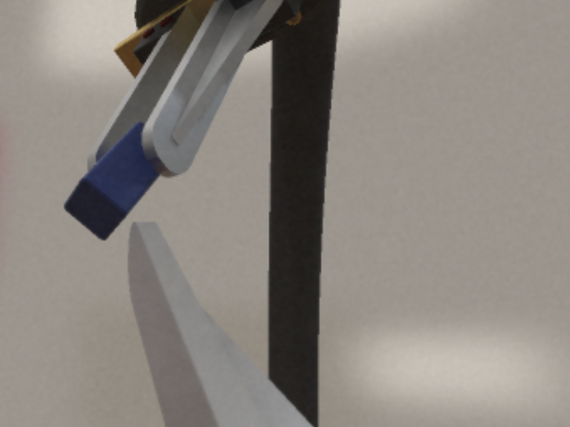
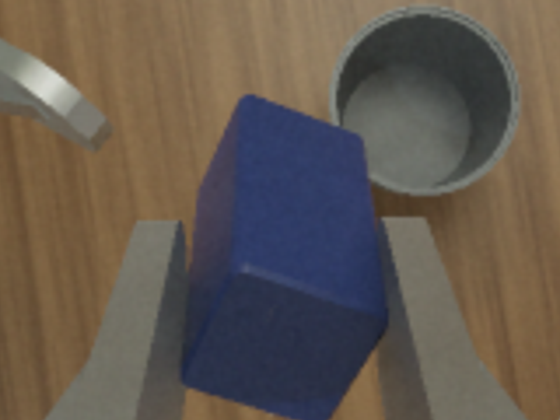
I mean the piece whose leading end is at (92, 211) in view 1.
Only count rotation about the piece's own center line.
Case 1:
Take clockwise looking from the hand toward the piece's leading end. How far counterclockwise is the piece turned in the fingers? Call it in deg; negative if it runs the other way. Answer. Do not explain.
-24
